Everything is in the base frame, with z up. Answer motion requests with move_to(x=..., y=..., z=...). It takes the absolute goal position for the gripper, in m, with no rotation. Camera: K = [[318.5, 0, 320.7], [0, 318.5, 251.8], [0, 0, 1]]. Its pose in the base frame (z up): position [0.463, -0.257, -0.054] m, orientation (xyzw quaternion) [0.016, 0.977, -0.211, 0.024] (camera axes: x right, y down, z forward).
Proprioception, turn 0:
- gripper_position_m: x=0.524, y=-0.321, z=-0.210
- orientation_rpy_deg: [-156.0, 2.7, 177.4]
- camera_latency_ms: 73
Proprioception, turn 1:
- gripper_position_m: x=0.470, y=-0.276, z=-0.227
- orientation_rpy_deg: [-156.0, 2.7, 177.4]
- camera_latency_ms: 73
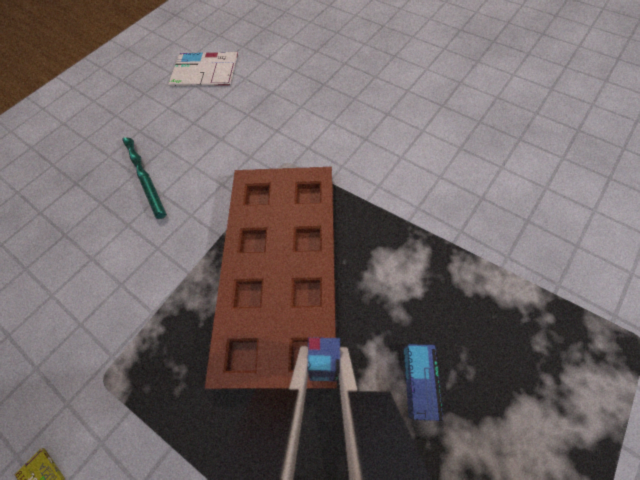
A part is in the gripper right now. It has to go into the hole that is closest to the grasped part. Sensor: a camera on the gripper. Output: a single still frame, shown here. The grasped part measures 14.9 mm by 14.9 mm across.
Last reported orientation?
[-156.0, 2.7, 177.4]

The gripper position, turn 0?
x=0.524, y=-0.321, z=-0.210

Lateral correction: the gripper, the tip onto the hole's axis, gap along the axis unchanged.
move_to(x=0.481, y=-0.283, z=-0.227)
